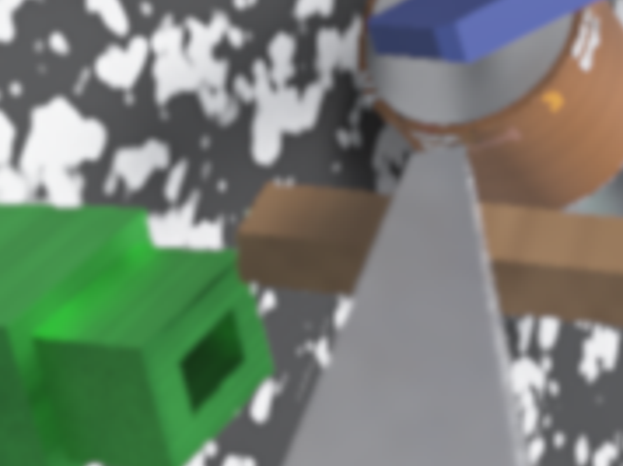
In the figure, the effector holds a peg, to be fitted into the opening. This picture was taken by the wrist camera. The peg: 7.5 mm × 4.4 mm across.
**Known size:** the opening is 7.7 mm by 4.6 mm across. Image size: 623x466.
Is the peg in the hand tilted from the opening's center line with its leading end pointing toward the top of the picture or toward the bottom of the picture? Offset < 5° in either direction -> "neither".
neither

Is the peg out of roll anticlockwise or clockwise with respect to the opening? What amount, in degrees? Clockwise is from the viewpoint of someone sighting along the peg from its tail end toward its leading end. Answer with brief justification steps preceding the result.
Across its leading end, its midline runs from [248, 211] to [250, 252]
Matched to the opening, that would run from [248, 211] to [250, 252]
So it's rolled about 0°
So: 0°

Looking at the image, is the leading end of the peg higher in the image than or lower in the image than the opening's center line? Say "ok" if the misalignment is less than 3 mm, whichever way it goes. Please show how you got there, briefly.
Leading end at [249, 231], opening at [215, 361]
Gap along the axis ≈ 2.8 mm
Pushed straight in, it lands at [219, 229]
Its miss has a component of 131.6 px toward the top of the picture
Scale that way ≈ 13.53 px/mm
Offset = 131.6 / 13.53 = 9.7 mm
So: higher

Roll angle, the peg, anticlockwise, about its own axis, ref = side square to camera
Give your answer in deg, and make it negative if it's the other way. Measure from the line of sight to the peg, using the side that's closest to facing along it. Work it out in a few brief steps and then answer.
Across its leading end, its midline runs from [248, 211] to [250, 252]
Square to the camera, that would run from [252, 208] to [246, 255]
So it's rolled about 32° anticlockwise
So: +32

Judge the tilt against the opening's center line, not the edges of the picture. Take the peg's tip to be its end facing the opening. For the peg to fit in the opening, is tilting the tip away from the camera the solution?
Yes
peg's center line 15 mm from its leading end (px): [443, 252]
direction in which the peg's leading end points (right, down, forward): [-0.97, -0.05, 0.25]
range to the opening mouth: 13.7 cm
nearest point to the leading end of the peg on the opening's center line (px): [245, 364]
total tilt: 18°
